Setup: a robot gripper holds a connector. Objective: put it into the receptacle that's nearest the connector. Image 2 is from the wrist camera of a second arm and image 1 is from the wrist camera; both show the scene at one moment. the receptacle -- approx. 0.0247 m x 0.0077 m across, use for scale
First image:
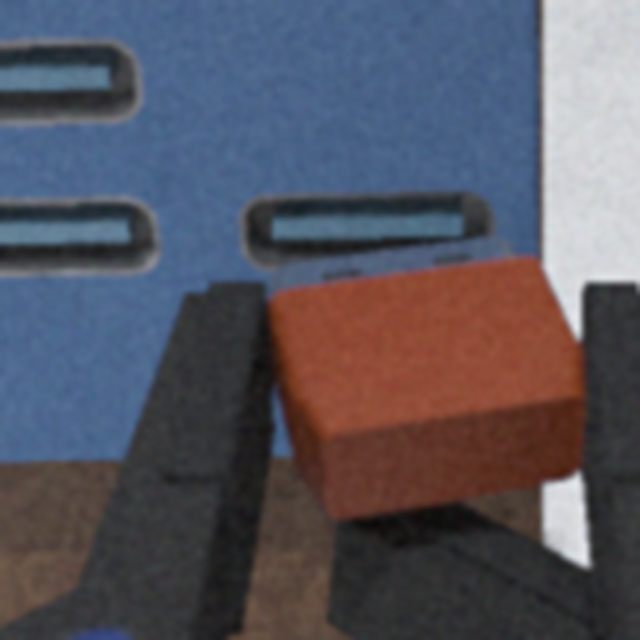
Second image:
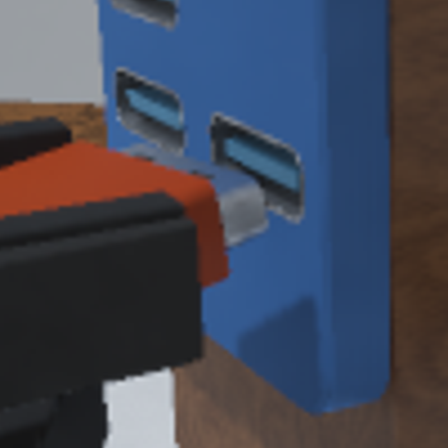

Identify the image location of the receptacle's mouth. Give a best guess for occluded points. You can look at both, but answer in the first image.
(367, 231)
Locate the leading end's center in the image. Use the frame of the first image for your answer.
(392, 277)
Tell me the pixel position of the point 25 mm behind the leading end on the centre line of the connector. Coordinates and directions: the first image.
(453, 449)
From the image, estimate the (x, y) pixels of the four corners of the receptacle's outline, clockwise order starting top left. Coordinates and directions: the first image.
(242, 199), (488, 195), (489, 262), (248, 266)
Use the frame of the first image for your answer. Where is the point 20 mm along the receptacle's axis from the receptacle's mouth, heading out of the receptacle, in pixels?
(356, 335)
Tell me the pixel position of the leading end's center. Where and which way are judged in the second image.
(199, 186)
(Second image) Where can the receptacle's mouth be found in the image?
(254, 165)
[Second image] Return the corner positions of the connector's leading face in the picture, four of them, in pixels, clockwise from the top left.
(132, 139), (262, 178), (272, 238), (142, 194)
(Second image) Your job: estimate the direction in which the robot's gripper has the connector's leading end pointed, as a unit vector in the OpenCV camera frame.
[0.69, -0.36, 0.62]
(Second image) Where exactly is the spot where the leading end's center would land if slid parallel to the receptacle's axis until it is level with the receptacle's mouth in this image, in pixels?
(265, 176)
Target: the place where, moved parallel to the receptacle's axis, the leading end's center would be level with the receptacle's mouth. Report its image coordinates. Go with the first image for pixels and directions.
(395, 237)
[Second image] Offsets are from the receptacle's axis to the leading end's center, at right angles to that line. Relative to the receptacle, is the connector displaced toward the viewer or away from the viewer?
Toward the viewer
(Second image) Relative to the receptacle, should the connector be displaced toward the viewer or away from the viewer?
Away from the viewer
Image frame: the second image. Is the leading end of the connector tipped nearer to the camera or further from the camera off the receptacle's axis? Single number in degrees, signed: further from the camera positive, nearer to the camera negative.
11
